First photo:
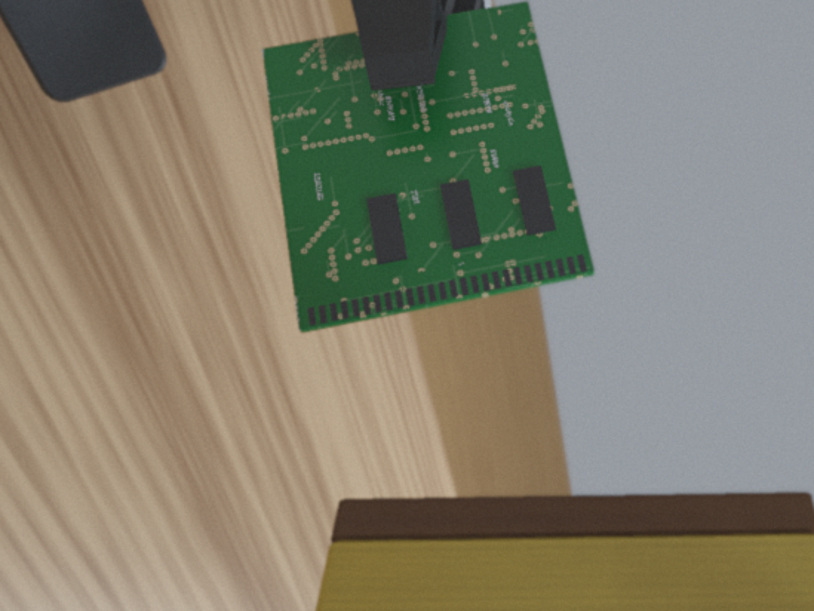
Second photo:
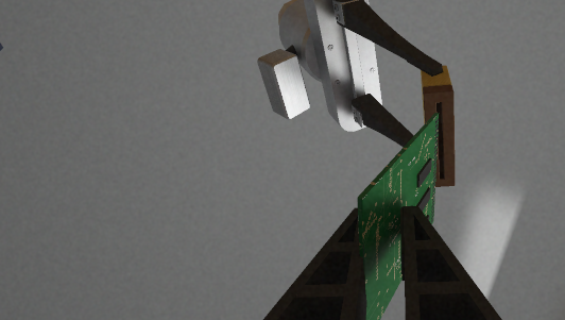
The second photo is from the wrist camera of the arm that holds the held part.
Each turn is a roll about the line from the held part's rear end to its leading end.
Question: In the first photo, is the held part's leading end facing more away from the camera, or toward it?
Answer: Toward
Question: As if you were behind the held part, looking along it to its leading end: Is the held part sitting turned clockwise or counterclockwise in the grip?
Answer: Clockwise
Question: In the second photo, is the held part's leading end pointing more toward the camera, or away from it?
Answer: Away
